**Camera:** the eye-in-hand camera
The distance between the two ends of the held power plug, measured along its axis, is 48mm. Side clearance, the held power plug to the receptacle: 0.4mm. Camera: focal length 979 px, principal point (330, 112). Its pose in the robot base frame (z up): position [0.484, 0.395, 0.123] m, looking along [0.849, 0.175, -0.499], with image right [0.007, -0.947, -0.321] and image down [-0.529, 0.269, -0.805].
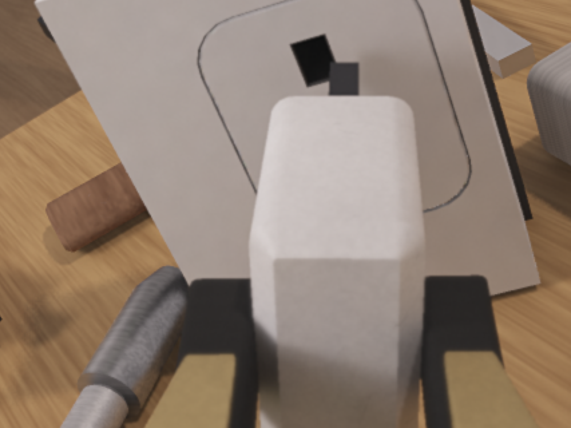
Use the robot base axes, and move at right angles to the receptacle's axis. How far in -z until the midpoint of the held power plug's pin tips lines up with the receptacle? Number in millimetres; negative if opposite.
0

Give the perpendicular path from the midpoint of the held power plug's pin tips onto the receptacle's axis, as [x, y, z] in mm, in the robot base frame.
[0.0, 1.0, 0.1]

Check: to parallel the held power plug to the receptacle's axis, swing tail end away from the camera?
Yes

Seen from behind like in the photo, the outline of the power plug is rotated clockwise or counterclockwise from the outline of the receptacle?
clockwise

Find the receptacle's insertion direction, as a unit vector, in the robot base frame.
[1.00, 0.00, 0.00]

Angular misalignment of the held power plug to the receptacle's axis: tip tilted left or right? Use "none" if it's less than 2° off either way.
none

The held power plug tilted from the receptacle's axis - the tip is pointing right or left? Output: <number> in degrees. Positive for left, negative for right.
-1

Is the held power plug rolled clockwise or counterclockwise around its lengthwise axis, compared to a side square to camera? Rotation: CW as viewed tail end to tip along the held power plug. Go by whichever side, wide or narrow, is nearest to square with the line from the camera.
Counterclockwise

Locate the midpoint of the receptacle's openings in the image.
(339, 119)

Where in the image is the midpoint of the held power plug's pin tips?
(345, 146)

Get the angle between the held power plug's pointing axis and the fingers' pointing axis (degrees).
5°

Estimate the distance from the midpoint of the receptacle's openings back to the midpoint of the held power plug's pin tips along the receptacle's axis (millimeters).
8 mm

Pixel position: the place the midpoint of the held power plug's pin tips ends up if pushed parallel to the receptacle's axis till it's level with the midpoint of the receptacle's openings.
(345, 118)
